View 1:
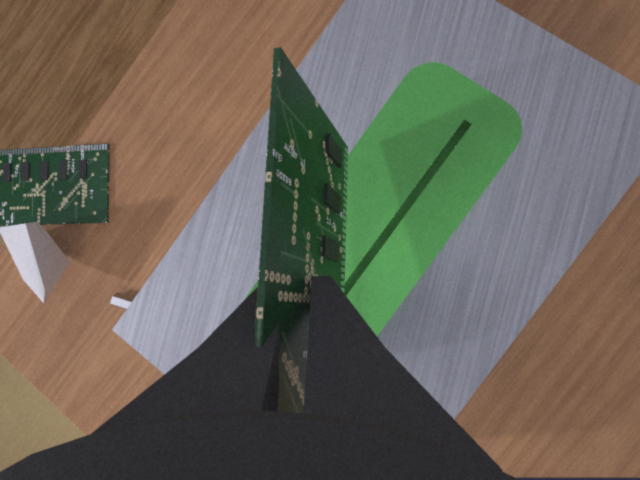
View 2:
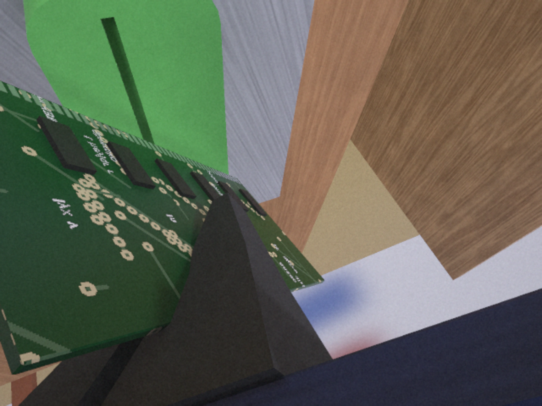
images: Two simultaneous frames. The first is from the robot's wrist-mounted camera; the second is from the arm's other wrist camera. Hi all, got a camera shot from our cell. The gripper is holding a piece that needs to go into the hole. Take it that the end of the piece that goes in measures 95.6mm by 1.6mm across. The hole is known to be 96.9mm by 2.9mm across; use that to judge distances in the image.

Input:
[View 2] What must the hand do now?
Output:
Swing the piece's tail end 14° to the left, pivoting on its leading end. Turn it 36° clockwise, as seen from its tail end. Shift the piece 1 mm to the right and 21 mm away from the viewer. Then slide it straight in.
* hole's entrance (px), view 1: (381,240)
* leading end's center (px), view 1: (341,296)
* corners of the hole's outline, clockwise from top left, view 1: (462,122), (469,127), (301,356), (294,351)
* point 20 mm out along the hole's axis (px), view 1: (382,238)
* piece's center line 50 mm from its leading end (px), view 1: (267,284)
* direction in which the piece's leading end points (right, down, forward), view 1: [0.32, 0.19, 0.93]
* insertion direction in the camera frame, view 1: [0.13, 0.05, 0.99]
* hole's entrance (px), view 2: (154,157)
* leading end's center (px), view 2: (147,144)
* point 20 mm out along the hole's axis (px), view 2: (169,204)
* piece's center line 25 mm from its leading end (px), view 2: (196,208)
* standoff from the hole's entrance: 13 mm
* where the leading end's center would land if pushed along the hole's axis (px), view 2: (137,111)
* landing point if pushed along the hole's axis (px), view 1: (345,291)
